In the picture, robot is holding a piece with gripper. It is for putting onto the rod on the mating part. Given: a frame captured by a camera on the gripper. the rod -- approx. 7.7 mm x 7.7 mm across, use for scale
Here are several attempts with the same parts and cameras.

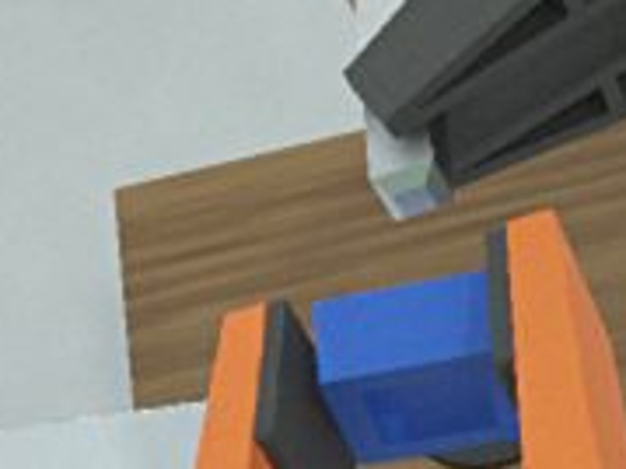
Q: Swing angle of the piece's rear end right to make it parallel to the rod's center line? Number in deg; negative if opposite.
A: -1
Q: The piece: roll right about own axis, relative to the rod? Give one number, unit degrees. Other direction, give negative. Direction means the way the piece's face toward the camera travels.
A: 10
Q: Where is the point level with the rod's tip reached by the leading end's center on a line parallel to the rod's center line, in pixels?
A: (410, 227)

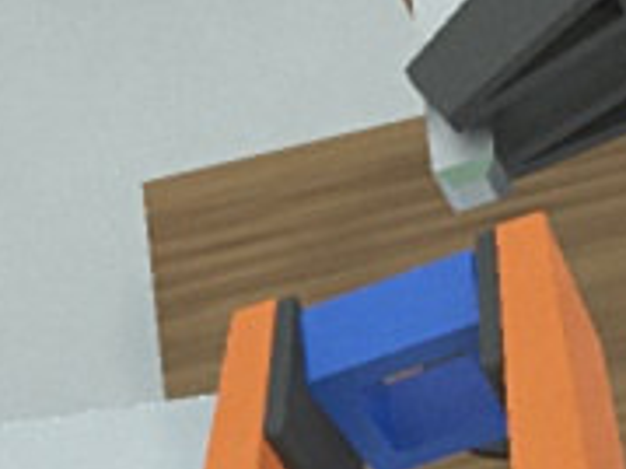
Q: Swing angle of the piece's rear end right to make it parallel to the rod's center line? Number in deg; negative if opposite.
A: -3
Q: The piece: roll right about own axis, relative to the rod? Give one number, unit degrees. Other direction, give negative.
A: 0
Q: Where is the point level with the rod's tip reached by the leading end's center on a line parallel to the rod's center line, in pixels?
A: (404, 197)

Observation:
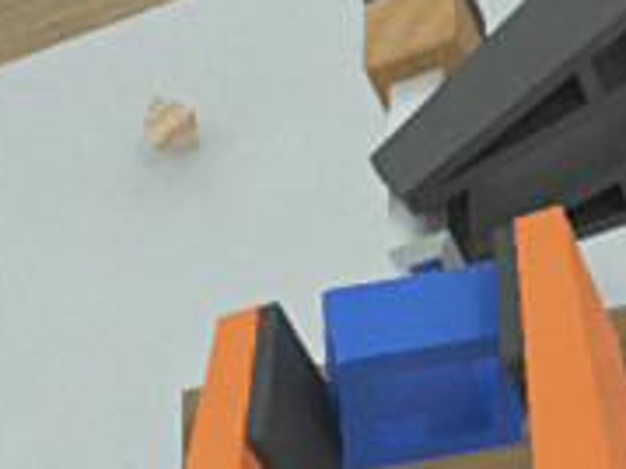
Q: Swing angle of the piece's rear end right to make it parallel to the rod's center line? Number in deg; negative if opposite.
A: -12
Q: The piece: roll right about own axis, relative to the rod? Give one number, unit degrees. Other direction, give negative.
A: 21
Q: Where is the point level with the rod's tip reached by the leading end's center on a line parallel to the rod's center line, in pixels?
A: (414, 268)
